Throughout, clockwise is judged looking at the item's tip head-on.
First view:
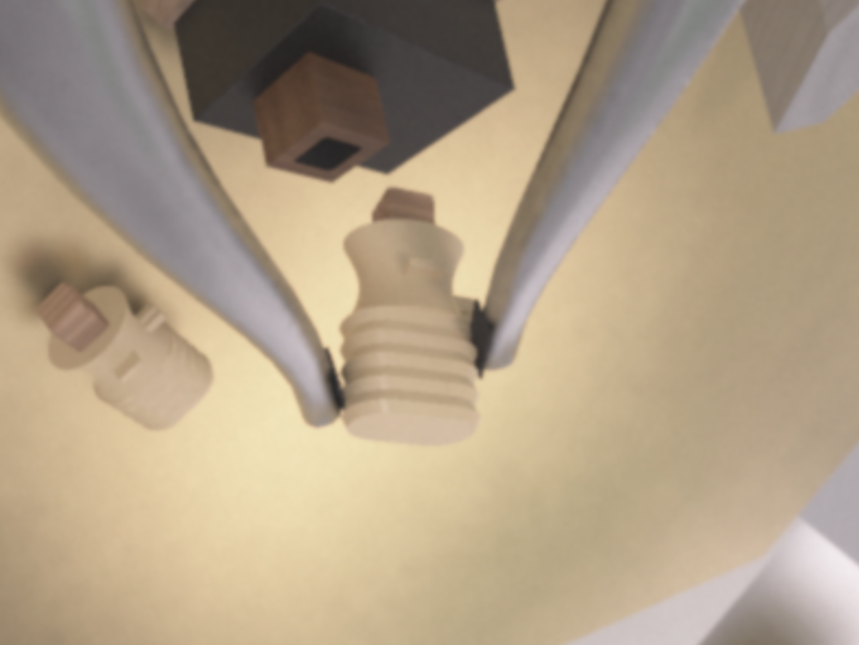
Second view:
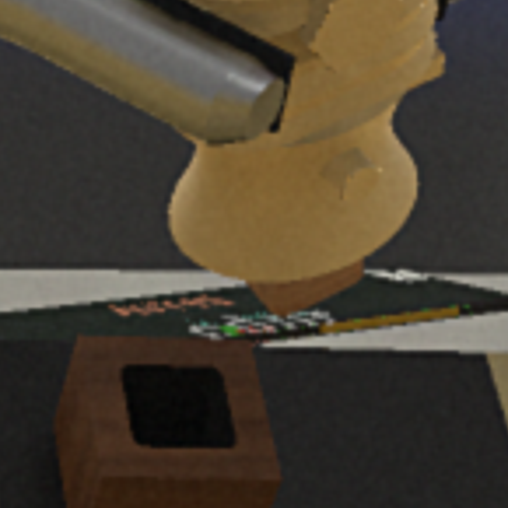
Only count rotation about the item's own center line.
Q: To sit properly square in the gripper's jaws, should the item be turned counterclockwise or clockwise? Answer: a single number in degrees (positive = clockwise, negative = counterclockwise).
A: 23
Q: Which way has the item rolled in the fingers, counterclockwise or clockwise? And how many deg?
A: 23° counterclockwise
